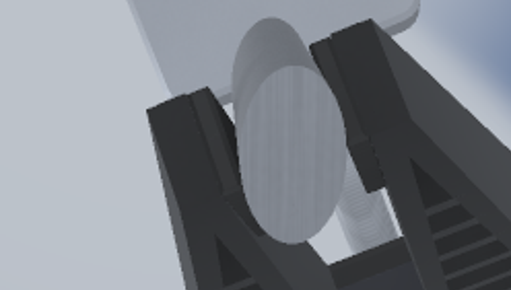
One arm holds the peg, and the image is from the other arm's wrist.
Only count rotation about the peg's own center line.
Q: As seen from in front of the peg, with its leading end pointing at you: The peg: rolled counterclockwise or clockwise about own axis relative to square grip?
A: clockwise
